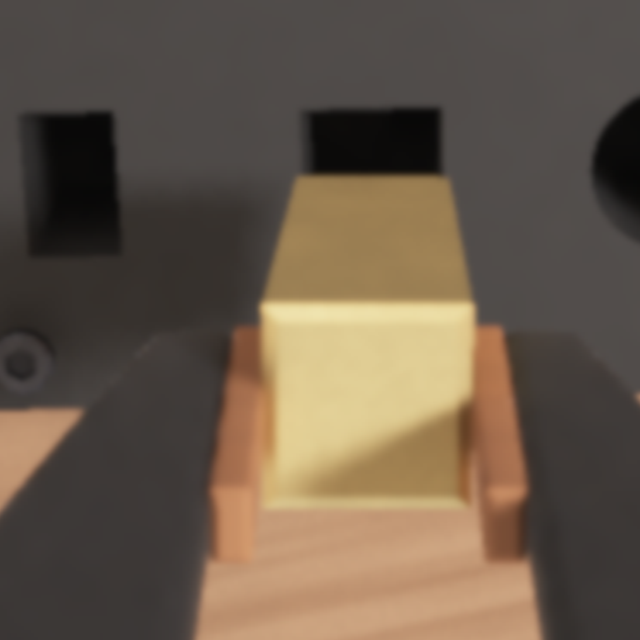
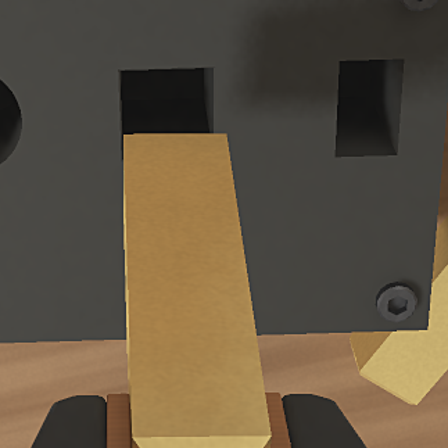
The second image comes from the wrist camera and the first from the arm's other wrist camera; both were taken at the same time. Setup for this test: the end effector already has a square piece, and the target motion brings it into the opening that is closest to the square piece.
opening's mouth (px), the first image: (372, 177)
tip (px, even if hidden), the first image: (372, 250)
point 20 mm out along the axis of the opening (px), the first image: (372, 236)
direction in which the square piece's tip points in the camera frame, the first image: [0.01, -0.20, 0.98]
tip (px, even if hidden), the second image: (173, 176)
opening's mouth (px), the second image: (167, 114)
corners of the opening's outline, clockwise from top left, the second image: (119, 71), (213, 68), (213, 157), (123, 160)
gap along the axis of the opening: 24.1 mm
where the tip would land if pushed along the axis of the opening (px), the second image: (167, 114)
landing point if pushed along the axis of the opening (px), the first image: (372, 178)
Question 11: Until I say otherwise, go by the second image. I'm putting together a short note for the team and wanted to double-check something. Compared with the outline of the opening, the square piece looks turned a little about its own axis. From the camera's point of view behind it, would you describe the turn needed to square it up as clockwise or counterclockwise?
Counterclockwise
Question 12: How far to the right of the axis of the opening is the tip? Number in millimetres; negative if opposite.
0.0
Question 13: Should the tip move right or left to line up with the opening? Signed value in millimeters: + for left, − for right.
0.0
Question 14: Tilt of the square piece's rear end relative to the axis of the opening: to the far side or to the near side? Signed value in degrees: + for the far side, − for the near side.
8
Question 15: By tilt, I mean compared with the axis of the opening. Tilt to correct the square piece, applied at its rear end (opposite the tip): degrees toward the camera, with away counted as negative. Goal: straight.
8°
